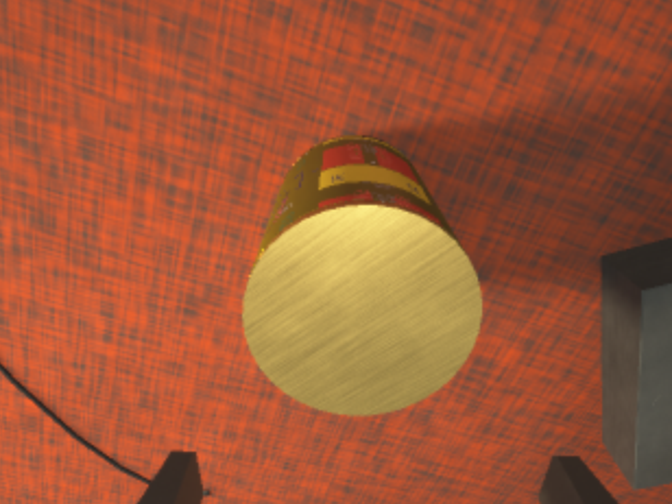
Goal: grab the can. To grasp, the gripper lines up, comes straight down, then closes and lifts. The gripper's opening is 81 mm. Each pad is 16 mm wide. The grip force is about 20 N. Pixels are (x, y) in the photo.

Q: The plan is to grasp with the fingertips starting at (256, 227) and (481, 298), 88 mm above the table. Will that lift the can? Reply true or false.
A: true
